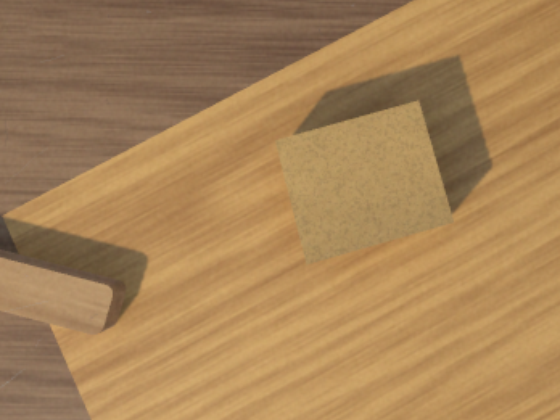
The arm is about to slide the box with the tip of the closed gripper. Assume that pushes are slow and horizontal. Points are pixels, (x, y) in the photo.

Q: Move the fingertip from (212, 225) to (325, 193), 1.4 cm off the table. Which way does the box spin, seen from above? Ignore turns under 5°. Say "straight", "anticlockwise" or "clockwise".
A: straight
